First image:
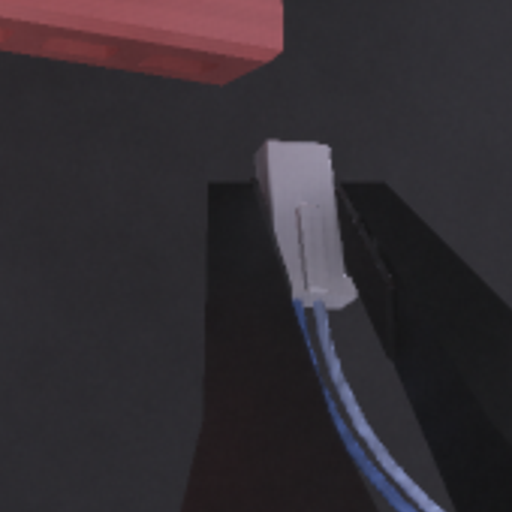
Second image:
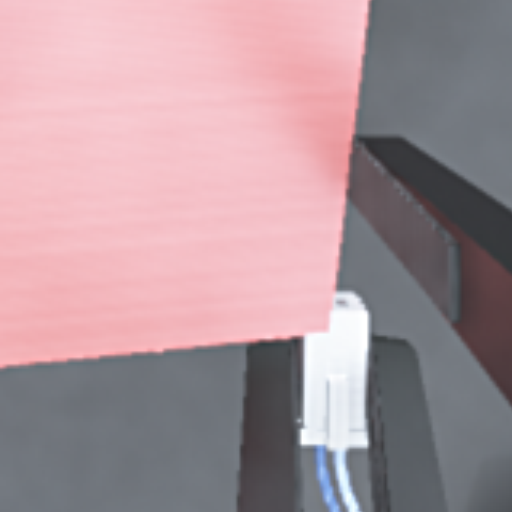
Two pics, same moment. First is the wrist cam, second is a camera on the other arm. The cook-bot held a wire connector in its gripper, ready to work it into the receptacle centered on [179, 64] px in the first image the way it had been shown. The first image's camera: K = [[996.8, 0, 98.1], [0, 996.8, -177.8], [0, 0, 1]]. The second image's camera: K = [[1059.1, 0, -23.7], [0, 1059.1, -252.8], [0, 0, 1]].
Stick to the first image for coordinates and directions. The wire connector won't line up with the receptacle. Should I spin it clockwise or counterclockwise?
Spin it 11° clockwise.

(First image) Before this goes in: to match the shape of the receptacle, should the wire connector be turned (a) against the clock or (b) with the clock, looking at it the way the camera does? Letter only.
b

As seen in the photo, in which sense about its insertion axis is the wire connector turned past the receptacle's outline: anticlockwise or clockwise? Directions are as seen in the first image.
anticlockwise

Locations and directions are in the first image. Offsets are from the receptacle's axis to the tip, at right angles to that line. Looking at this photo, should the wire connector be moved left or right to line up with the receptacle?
It should be moved left.

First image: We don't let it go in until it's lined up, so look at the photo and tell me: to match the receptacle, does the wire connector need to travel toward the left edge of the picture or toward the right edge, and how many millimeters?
Toward the left edge, 13 mm

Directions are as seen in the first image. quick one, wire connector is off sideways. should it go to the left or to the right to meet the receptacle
to the left

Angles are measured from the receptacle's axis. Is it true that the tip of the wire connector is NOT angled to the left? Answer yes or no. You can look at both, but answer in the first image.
no

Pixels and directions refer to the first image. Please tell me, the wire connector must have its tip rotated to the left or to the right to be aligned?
To the right.

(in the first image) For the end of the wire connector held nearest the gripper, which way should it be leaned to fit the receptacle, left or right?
left

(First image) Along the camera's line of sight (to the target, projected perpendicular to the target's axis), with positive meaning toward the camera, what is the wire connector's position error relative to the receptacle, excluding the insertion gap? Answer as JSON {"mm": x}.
{"mm": -13}

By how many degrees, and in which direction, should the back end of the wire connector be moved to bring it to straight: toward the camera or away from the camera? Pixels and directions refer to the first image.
9°, away from the camera

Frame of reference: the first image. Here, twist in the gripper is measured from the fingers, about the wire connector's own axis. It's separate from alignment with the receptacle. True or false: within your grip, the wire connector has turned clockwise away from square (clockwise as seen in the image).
True
